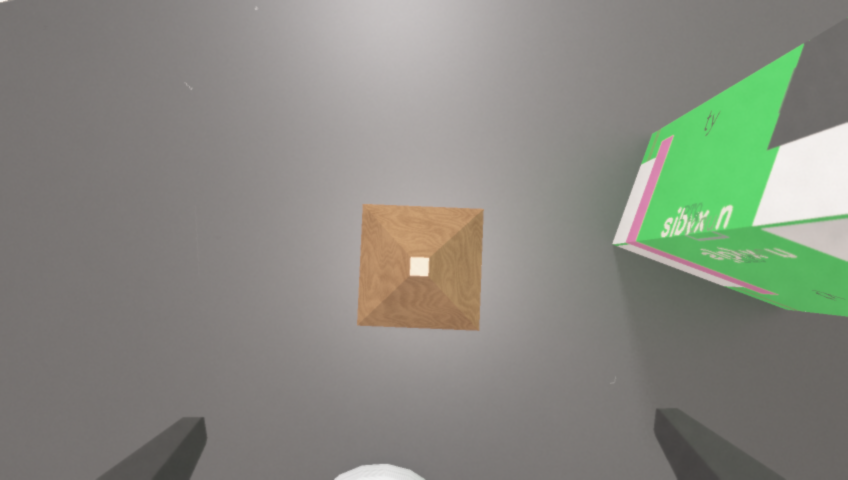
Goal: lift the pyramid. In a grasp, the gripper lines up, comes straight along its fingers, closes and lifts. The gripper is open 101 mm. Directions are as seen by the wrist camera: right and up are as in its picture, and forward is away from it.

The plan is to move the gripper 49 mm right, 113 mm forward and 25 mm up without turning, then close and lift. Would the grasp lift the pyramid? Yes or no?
No

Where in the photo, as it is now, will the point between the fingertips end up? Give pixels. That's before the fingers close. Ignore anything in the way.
[543, 277]

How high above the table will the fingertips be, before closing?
25 mm

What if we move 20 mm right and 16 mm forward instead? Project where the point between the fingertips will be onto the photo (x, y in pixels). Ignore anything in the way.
[508, 403]

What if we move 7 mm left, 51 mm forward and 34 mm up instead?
[405, 262]
